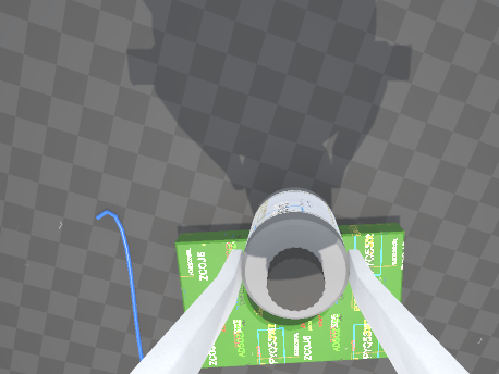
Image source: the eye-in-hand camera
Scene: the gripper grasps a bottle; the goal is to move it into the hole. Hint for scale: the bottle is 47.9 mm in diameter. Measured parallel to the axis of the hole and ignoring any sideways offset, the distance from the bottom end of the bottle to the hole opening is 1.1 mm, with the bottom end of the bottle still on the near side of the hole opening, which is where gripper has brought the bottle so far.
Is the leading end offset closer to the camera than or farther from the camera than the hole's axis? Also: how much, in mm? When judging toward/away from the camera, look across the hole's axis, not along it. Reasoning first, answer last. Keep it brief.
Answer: Leading end at (294, 226), hole at (289, 290)
Gap along the axis ≈ 1.1 mm
Pushed straight in, it lands at (294, 225)
Its miss has a component of 63.5 px closer to the camera
Scale that way ≈ 1.52 px/mm
Offset = 63.5 / 1.52 = 41.8 mm
Answer: 41.8 mm closer
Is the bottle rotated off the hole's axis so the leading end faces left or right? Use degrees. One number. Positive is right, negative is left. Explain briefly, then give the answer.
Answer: Leading end at (294, 226)
50 mm back along its center line: (295, 259)
If it were straight, that would be at (299, 261)
The difference has a component of 3.8 px left
At about 2.13 px/mm, that's 3.8 / 2.13 = 1.8 mm
Its back end leans asin(1.8 / 50) = 2° that way, so its leading end points right
Answer: 2
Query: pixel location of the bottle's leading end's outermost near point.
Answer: (290, 190)
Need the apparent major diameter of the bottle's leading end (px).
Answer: 75
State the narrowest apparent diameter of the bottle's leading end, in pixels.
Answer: 70
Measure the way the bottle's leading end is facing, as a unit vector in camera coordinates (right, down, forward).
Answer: [0.00, -0.28, 0.96]
